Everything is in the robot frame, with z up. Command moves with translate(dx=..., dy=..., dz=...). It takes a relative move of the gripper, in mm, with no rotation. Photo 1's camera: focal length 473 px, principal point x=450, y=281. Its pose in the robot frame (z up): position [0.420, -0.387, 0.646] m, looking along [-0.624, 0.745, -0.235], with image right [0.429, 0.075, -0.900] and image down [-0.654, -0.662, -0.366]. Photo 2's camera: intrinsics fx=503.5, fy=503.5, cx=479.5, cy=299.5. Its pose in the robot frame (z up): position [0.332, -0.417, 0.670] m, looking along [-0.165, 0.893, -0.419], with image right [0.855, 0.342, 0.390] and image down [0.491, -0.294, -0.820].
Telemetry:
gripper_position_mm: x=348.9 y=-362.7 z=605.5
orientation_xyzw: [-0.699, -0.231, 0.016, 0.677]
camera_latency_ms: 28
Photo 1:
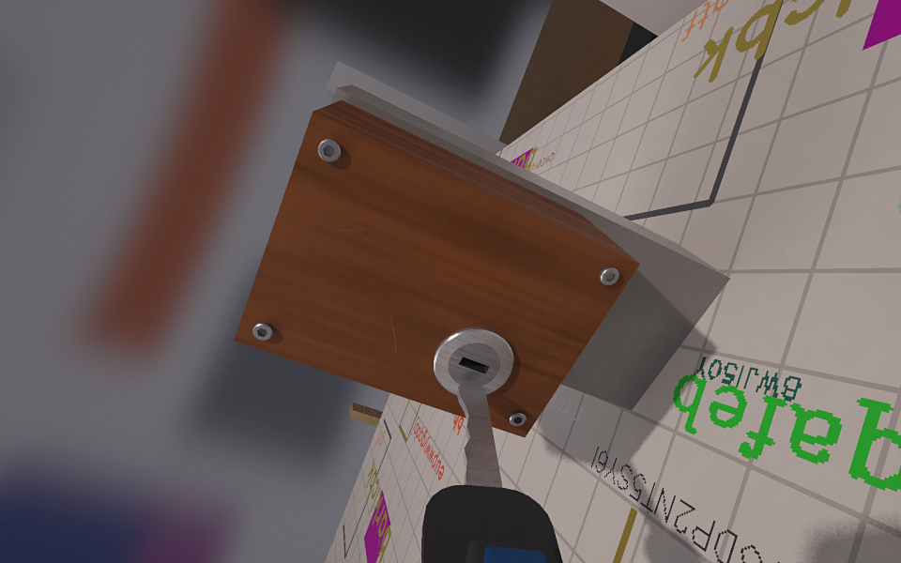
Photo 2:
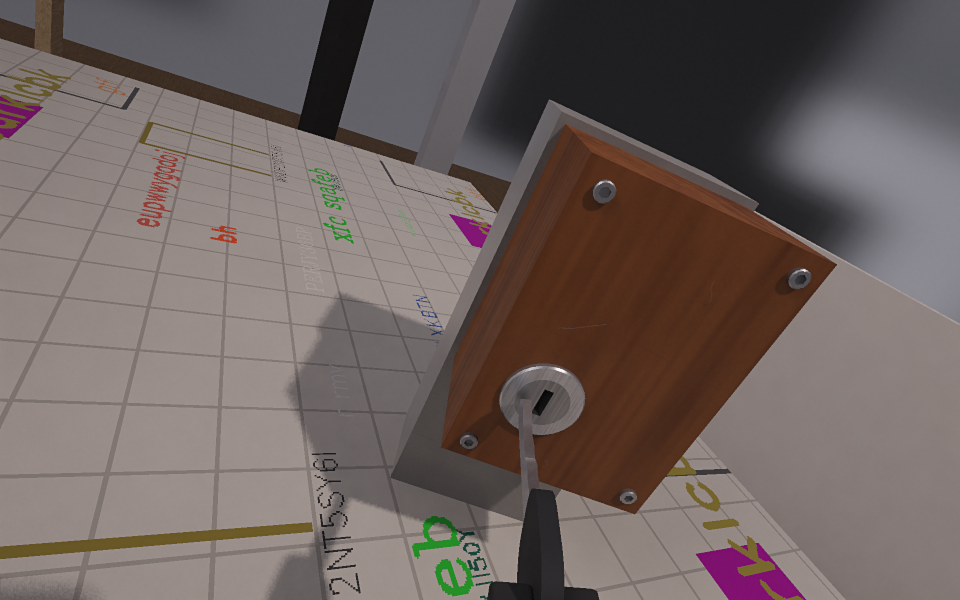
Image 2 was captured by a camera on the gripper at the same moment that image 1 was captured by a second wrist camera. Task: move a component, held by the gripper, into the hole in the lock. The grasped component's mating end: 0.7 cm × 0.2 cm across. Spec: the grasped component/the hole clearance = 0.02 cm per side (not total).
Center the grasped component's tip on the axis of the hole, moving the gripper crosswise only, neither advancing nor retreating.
translate(dx=4.2, dy=1.5, dz=0.7)

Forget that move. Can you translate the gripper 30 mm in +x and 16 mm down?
translate(dx=30.0, dy=0.0, dz=-16.0)
